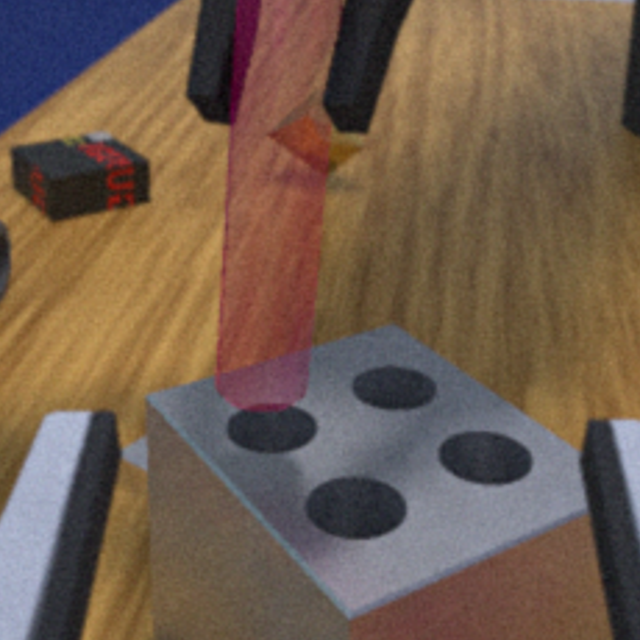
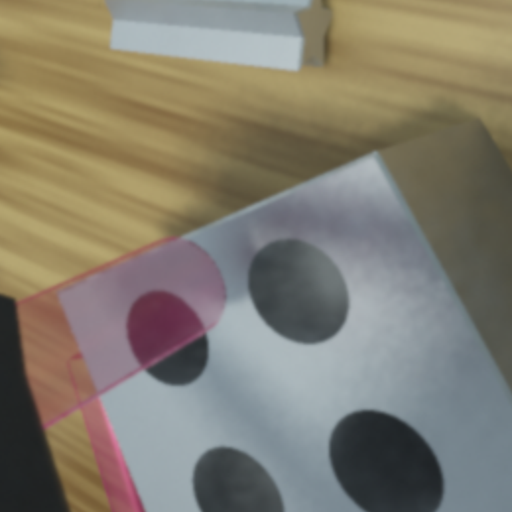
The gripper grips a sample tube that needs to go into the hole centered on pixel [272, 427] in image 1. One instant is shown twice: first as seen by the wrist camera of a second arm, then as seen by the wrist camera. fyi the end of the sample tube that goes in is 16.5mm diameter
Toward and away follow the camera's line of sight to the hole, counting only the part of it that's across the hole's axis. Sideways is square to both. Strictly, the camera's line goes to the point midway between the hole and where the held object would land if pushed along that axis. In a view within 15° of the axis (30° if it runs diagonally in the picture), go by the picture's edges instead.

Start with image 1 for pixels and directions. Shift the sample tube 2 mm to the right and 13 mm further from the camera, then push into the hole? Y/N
No. Swing the sample tube's rear end 3 deg to the left, pivoting on its tip. Then make that move, and push it straight in.

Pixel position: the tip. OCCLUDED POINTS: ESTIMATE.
[261, 389]

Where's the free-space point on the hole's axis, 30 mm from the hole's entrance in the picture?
[273, 287]

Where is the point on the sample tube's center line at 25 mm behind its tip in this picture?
[270, 263]

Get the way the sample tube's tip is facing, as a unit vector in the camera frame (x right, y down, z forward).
[-0.09, 0.93, 0.35]

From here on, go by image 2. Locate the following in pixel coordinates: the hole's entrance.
[296, 291]

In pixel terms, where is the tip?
[184, 283]

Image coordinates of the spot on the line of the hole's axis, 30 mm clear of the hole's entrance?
[212, 335]

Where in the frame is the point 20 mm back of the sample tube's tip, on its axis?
[116, 318]

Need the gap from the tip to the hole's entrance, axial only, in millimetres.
16

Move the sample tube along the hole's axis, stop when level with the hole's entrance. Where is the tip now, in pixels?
[229, 264]

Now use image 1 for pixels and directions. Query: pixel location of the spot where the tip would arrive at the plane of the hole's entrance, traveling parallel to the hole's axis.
[260, 465]

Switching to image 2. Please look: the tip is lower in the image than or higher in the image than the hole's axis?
Higher
